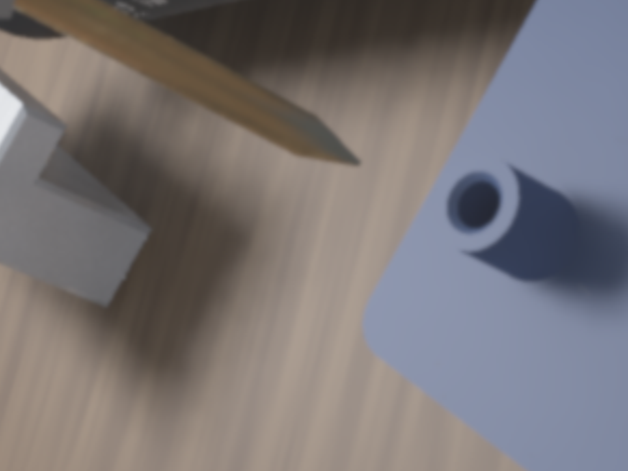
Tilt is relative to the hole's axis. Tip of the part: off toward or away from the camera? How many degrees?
Toward, 11°

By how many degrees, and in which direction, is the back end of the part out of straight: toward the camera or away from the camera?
11°, away from the camera

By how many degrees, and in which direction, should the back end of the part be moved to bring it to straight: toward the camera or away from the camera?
11°, toward the camera

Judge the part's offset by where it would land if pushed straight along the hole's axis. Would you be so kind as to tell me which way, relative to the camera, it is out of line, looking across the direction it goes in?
Away from the camera

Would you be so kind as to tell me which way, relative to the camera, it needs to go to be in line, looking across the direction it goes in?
Toward the camera

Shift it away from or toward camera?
Toward

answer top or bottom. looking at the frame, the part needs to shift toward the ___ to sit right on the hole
top

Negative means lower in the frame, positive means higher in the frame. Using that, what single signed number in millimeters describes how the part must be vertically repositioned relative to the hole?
+2.0 mm
